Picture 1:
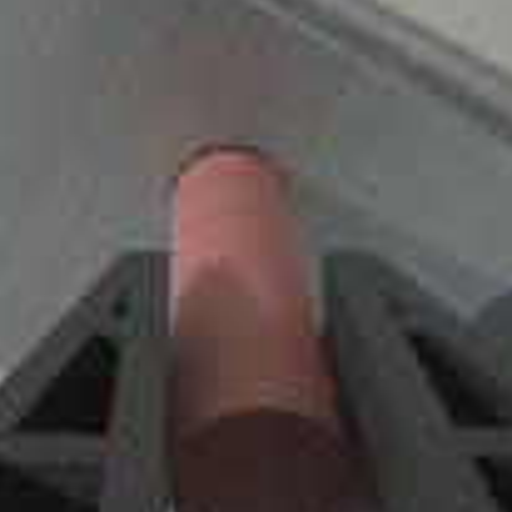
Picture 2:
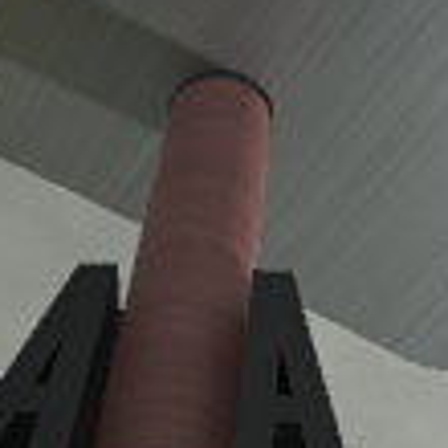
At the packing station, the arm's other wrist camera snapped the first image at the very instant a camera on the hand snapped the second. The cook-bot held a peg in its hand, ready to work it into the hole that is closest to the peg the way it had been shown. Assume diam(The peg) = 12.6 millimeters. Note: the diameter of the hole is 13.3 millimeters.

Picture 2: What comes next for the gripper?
It's lined up and straight, so slide it straight in.
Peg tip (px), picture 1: (229, 205)
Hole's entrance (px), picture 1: (228, 202)
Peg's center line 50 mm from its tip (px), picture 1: (252, 411)
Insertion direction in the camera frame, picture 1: [0.00, -0.18, 0.98]
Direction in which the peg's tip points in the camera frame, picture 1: [0.00, -0.18, 0.98]
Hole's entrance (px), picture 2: (220, 115)
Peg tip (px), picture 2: (219, 121)
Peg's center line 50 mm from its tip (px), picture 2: (174, 403)
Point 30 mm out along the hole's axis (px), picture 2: (196, 258)
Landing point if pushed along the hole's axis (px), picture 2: (220, 116)
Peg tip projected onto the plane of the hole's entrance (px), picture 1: (228, 201)
